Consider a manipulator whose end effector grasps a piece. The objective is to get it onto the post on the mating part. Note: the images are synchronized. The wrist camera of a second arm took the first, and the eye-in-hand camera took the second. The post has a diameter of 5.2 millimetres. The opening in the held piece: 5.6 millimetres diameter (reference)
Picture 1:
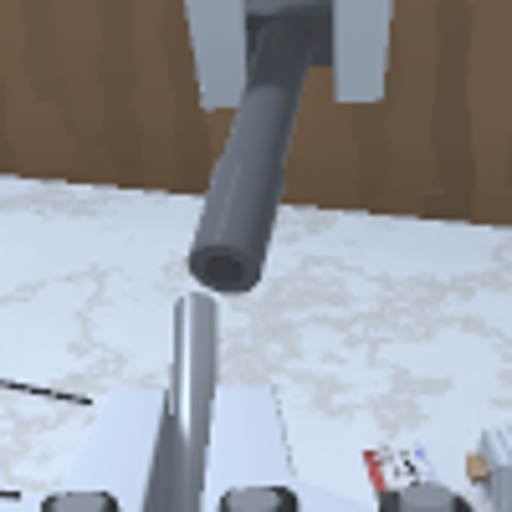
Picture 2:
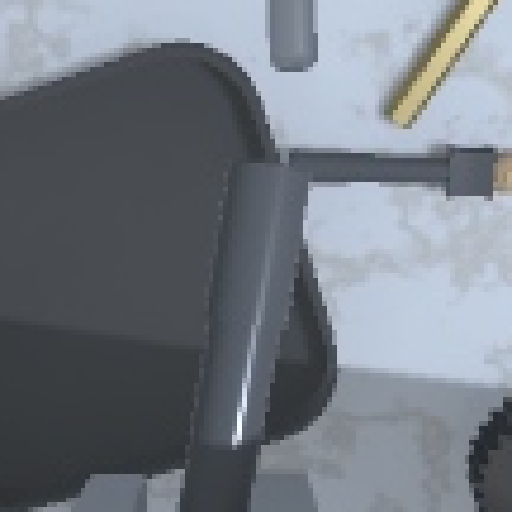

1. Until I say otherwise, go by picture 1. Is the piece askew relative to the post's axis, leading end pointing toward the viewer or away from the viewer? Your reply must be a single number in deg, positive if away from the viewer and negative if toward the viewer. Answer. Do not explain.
0
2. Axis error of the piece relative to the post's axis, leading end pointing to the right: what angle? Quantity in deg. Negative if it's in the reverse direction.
-11
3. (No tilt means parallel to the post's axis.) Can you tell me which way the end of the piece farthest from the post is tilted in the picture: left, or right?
Right
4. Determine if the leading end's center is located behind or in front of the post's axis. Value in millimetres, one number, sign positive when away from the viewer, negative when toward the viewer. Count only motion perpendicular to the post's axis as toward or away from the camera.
5.0
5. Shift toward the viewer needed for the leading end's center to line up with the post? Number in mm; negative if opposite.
5.0
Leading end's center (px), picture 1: [223, 270]
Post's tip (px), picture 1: [196, 301]
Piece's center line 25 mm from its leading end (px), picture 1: [259, 141]
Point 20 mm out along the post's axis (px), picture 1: [200, 185]
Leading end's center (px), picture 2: [270, 166]
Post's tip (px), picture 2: [293, 69]
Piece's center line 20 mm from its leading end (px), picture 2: [242, 339]
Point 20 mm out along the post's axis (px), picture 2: [297, 253]
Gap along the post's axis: 9.7 mm
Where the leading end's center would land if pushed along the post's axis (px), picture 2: [268, 79]
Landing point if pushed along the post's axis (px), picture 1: [223, 328]
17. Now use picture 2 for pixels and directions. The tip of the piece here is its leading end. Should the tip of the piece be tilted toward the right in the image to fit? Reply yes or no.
no
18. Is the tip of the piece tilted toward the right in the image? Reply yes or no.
yes
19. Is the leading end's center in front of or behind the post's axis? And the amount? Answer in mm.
5.3 mm behind
